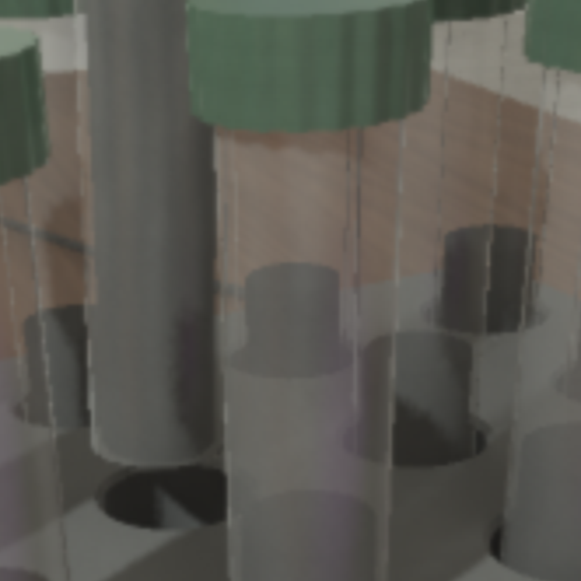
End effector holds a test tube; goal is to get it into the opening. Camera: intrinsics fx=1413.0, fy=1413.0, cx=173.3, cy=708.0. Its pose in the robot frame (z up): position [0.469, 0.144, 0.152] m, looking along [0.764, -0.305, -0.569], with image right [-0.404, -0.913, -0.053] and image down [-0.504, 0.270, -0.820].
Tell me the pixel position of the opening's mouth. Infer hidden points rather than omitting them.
(177, 491)
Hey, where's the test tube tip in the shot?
(158, 450)
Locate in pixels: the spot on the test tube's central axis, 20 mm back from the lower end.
(156, 302)
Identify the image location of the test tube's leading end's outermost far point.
(157, 430)
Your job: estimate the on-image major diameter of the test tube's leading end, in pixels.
120 px
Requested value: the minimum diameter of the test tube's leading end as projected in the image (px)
42 px
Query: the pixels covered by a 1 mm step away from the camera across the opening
3.2
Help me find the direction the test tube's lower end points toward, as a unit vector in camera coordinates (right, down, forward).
[0.01, 0.86, 0.51]
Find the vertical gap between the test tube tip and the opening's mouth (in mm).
6.5 mm
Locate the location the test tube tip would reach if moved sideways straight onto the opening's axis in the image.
(174, 448)
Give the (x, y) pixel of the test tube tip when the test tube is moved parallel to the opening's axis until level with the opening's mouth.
(161, 494)
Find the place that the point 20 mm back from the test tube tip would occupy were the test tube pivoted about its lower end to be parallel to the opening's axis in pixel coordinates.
(149, 306)
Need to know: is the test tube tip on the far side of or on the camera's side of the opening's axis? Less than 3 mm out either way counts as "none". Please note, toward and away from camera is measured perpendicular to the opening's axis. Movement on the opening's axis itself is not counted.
none
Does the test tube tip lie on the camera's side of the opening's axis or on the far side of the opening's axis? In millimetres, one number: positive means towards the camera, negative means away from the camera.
0.4
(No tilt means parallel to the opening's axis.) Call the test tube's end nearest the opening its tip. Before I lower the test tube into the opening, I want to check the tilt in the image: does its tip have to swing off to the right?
Yes
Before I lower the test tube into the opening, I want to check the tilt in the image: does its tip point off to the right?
No
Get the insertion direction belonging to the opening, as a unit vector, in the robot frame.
[0.00, 0.00, -1.00]
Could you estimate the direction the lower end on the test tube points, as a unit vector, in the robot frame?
[-0.05, 0.07, -1.00]
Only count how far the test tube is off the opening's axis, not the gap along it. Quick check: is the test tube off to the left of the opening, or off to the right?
It's off to the left.
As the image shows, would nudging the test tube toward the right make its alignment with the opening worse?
No
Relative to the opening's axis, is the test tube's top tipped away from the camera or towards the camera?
away
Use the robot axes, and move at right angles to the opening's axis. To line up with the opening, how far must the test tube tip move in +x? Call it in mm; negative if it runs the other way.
-0.4
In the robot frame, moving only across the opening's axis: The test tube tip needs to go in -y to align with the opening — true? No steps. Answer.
yes
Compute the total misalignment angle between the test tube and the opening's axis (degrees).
5°
